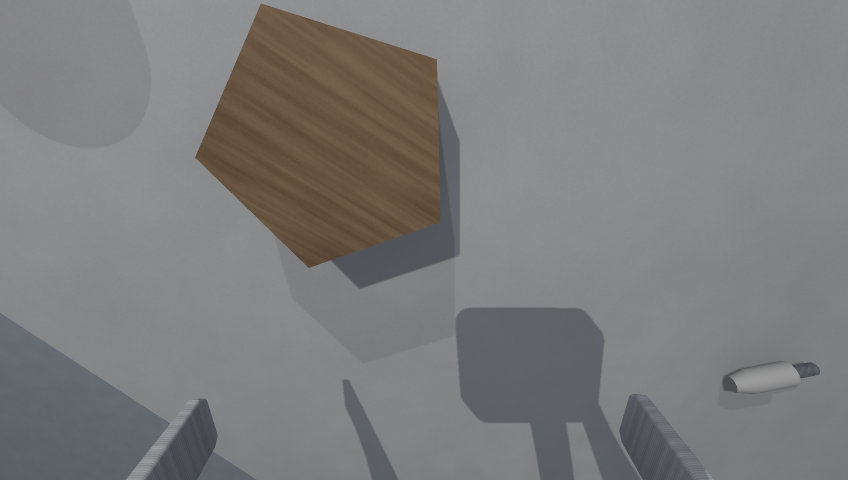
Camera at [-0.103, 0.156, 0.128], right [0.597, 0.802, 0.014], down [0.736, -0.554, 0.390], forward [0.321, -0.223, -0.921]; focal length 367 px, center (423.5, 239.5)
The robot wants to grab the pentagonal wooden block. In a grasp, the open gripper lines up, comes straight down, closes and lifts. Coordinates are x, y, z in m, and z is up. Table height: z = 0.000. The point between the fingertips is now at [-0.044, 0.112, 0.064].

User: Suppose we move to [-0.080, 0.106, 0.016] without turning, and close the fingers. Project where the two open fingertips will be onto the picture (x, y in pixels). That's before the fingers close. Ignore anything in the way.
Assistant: [190, 244] and [488, 243]

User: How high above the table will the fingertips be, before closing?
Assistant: 0.016 m

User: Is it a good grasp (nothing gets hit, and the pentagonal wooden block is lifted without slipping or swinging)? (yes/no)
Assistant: no
